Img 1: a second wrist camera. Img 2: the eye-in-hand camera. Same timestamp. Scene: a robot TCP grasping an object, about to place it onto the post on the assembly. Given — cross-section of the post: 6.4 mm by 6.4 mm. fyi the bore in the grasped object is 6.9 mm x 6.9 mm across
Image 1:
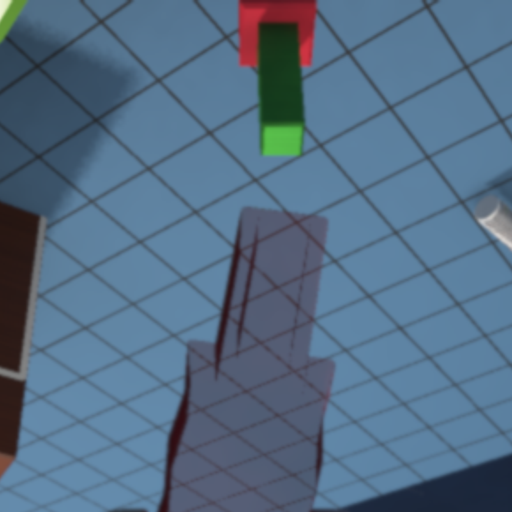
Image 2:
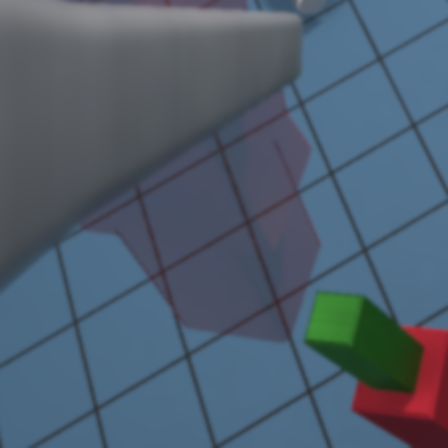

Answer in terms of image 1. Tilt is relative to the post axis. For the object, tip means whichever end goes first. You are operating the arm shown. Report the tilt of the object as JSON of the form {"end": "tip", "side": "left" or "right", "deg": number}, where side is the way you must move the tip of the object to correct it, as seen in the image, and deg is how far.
{"end": "tip", "side": "left", "deg": 10}

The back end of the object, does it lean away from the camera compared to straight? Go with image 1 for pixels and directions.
Yes

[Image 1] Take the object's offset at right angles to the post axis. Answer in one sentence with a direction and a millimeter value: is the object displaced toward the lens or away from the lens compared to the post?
It is displaced 2.7 mm toward the lens.

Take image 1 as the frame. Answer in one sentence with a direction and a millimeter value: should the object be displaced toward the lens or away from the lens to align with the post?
It should be displaced 2.7 mm away from the lens.

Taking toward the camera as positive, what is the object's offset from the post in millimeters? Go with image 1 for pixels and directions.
2.7 mm
